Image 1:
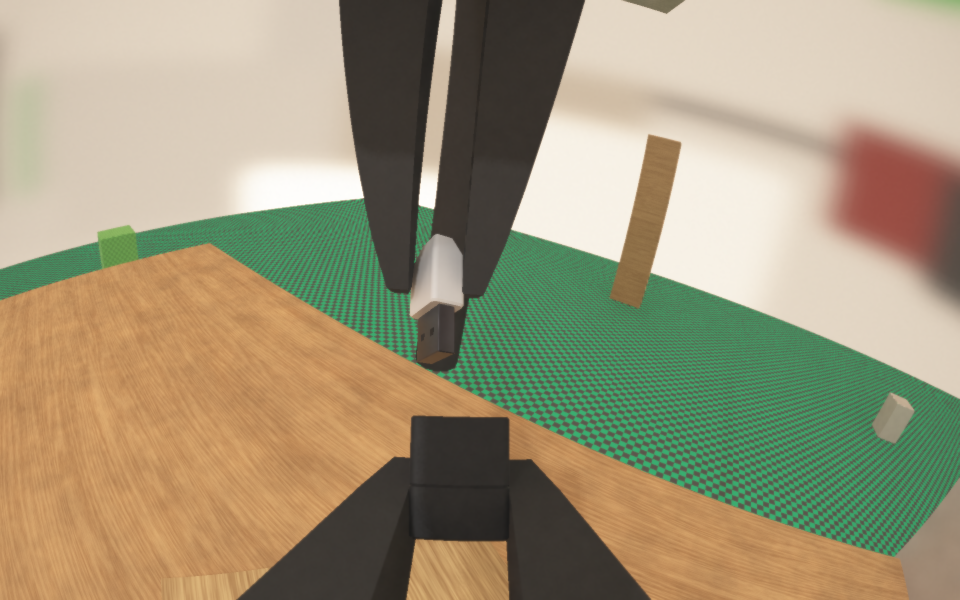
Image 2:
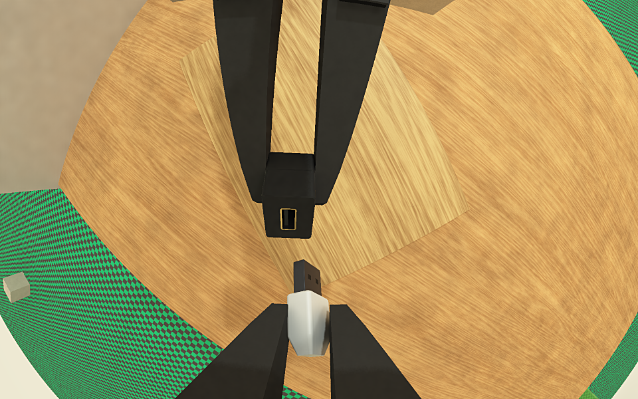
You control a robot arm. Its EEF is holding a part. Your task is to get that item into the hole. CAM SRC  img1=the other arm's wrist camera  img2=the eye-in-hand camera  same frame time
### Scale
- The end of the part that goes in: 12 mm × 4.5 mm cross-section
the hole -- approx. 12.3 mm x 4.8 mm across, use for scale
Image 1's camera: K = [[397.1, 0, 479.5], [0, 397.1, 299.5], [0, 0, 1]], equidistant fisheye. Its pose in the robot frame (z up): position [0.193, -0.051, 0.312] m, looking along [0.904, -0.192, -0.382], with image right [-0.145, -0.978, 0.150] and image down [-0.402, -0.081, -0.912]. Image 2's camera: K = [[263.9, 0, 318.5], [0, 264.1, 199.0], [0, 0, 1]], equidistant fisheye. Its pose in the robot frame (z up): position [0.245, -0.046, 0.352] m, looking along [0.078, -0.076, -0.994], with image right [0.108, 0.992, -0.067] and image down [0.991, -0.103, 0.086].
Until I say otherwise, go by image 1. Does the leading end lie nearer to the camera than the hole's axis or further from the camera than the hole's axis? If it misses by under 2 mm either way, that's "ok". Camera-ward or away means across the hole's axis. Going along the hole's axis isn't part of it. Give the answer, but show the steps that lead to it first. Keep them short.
Image 1: leading end at (435, 358), hole at (462, 420)
Image 2: leading end at (307, 266), hole at (288, 219)
Let g be the gap along the axis, d the offset away from image 1's camera, and s the offset to the right in image 1
s ≈ -6.8 mm
In image 1 it looks 15.1 mm out along the axis: 1.0 g - 0.06 d = 15.1
In image 2 it looks 16.6 mm out along the axis: 0.8 g + 0.59 d + 0.07 s = 16.6
Solving: g = 15.6 mm, d = 7.8 mm
Final answer: Further
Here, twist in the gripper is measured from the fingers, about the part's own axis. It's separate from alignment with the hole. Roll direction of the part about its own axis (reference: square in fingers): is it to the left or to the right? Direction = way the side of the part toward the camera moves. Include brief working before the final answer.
Across its leading end, its midline runs from (426, 356) to (443, 359)
Square in the fingers, that would run from (425, 358) to (444, 358)
So it's rolled about 28° to the right
Final answer: Right
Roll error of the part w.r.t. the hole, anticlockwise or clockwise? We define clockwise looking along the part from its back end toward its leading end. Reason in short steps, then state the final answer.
Across its leading end, its midline runs from (426, 356) to (443, 359)
Matched to the hole, that would run from (425, 358) to (444, 358)
So it's rolled about 33° anticlockwise
Final answer: Anticlockwise
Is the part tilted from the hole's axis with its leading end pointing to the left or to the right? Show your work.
Leading end at (435, 358)
30 mm back along its center line: (437, 251)
If it were straight, that would be at (440, 249)
The difference has a component of 3.1 px to the left
At about 3.66 px/mm, that's 3.1 / 3.66 = 0.8 mm
Its back end leans asin(0.8 / 30) = 2° that way, so its leading end points to the right
Final answer: Right
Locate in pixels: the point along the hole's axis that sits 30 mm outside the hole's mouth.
(465, 292)
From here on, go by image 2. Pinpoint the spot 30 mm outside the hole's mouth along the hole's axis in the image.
(285, 295)
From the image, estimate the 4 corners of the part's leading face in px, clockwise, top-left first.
(293, 261), (303, 258), (320, 270), (310, 272)
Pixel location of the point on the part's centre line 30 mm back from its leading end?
(310, 348)
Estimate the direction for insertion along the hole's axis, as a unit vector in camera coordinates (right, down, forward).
[-0.03, -0.75, 0.66]
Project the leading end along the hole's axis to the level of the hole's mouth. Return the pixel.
(307, 231)
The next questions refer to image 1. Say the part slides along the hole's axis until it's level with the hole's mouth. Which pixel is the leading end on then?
(432, 421)
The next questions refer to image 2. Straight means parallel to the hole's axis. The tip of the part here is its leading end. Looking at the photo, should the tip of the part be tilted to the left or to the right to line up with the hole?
To the right.
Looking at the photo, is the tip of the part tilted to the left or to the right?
To the left.
